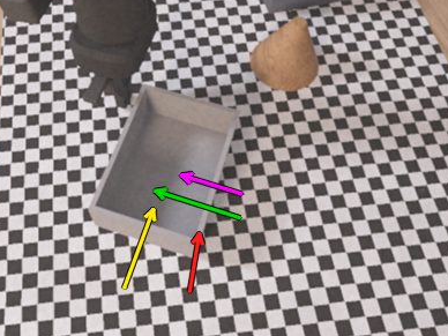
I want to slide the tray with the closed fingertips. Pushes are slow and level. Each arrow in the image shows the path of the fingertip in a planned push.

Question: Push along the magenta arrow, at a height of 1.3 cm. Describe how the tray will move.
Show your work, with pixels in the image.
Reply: The push goes from [241, 193] to [181, 175].
In the image, it goes mostly left.
The center of mass is at [167, 170].
The push's line passes through the center of mass.
Pushing left, through the center of mass, slides it with almost no turn.
Answer: It slides along with almost no turn.
